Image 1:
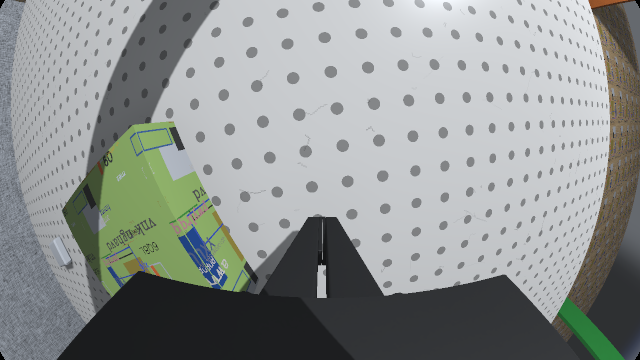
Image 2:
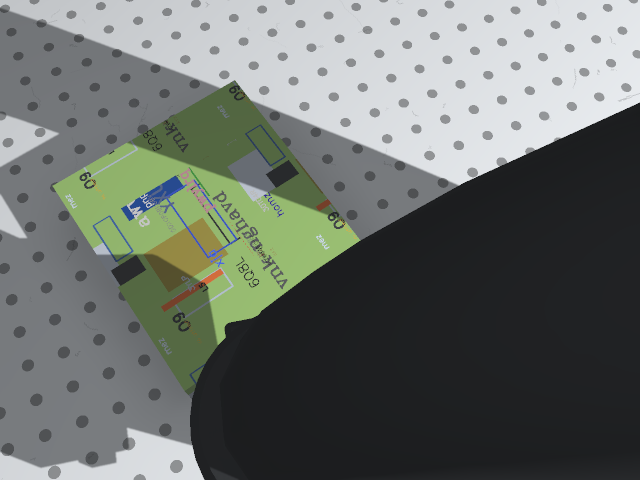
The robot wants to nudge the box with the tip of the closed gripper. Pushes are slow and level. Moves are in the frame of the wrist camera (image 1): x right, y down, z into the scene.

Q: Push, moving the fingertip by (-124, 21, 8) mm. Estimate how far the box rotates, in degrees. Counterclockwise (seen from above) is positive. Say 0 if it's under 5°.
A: 0
